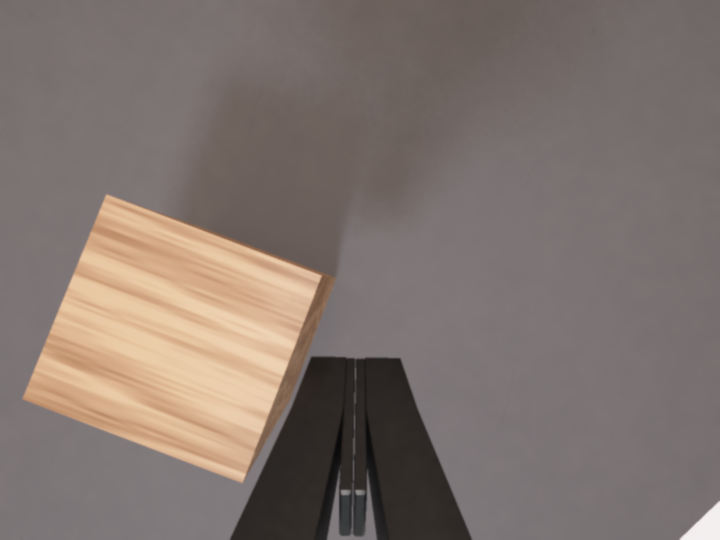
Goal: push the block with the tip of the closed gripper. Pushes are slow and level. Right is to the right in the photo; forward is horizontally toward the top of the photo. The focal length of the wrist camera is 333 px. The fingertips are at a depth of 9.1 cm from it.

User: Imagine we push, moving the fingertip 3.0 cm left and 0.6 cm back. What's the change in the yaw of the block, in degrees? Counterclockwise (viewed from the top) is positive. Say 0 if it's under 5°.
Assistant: -19
